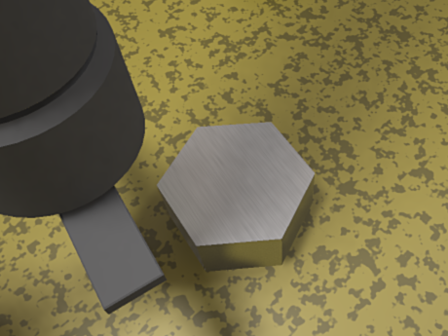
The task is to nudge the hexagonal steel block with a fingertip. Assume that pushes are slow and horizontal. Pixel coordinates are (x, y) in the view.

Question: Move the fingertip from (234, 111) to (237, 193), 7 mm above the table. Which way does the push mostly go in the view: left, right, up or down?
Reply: down

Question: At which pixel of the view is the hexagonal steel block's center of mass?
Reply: (239, 195)

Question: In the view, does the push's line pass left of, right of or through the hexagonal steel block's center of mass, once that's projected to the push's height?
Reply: Through it

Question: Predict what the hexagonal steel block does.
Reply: It slides along with almost no turn.
